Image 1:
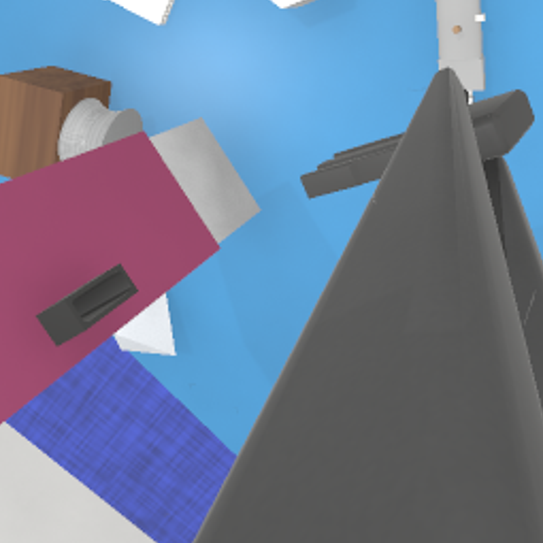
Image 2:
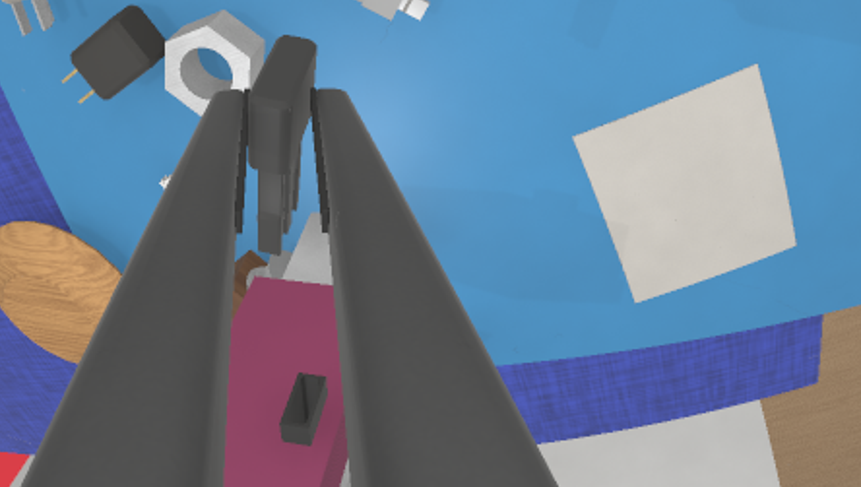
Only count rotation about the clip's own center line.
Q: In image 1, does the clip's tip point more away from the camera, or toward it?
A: away
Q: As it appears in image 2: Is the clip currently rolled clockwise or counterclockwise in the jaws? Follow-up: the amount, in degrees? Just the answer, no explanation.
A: clockwise, 17°
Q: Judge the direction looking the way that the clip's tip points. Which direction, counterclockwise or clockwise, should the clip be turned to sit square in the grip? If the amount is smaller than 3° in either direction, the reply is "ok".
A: counterclockwise
